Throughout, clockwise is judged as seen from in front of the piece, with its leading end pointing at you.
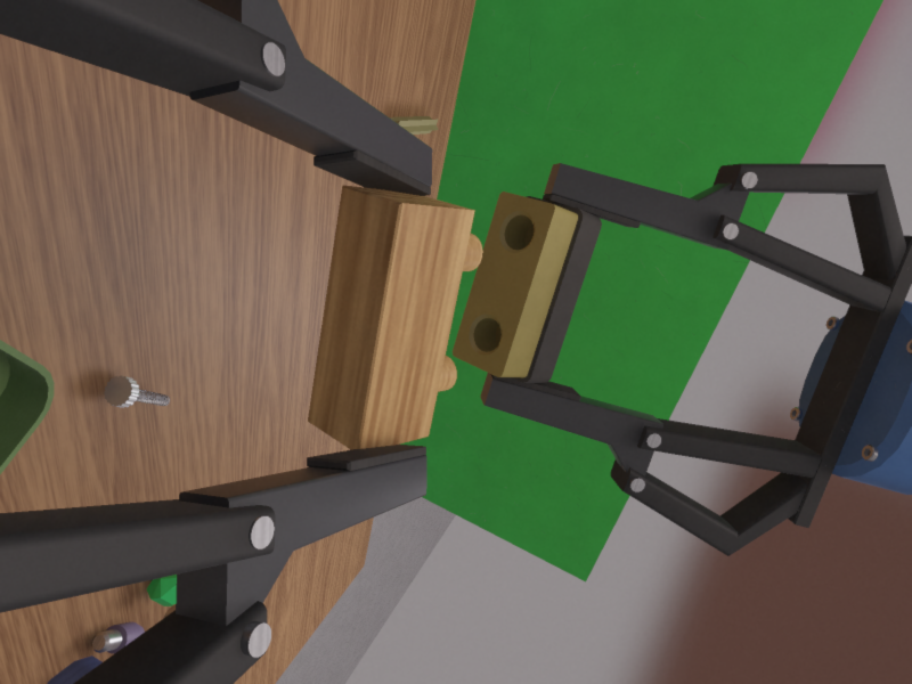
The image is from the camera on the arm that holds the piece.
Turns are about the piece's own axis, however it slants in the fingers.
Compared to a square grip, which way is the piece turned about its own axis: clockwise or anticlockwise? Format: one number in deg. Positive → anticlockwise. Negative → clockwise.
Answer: +20
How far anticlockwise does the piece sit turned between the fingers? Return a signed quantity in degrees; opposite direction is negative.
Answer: +20
